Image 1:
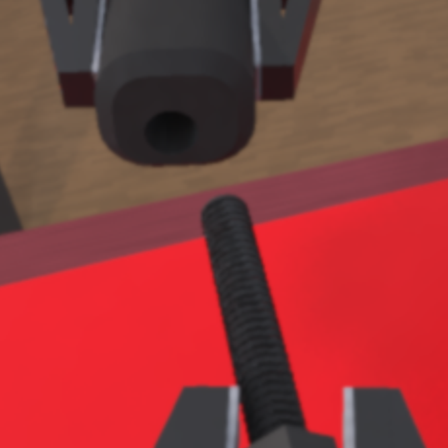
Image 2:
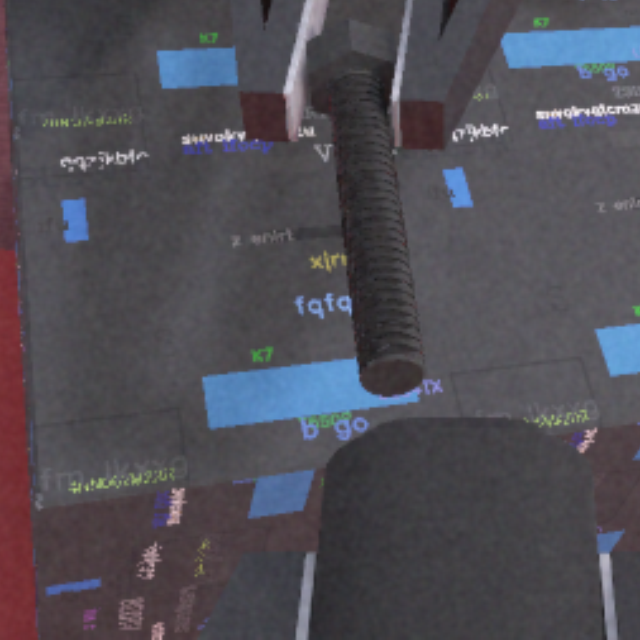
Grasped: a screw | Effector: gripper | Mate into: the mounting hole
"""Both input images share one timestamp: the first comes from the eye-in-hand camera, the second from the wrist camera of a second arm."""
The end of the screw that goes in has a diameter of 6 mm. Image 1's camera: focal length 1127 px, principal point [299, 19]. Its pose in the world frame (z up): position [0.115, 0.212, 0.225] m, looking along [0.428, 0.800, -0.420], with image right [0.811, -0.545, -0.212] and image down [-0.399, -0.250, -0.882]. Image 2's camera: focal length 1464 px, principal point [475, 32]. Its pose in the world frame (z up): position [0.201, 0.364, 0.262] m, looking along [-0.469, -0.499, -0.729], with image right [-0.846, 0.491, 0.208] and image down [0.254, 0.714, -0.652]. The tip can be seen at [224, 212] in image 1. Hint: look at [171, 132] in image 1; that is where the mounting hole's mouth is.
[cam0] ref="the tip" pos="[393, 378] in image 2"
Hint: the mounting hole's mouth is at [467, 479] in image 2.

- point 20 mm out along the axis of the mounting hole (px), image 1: [165, 239]
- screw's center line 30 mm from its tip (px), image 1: [272, 410]
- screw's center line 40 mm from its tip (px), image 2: [352, 63]
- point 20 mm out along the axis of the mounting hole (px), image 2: [468, 277]
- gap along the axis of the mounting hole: 11.7 mm
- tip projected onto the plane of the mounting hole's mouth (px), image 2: [386, 502]
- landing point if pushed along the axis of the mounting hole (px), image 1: [223, 152]

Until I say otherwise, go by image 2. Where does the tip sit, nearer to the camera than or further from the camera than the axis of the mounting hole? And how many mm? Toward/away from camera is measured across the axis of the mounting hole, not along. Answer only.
further, 3.6 mm

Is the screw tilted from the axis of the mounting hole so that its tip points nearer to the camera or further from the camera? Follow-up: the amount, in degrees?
0°

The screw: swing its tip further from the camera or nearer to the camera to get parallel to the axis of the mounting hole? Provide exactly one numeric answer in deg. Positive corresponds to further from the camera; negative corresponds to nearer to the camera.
0

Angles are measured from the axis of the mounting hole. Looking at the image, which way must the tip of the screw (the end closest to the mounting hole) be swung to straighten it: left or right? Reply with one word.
left

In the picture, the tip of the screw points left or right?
right

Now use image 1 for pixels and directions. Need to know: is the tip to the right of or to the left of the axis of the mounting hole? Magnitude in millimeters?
right, 6.7 mm
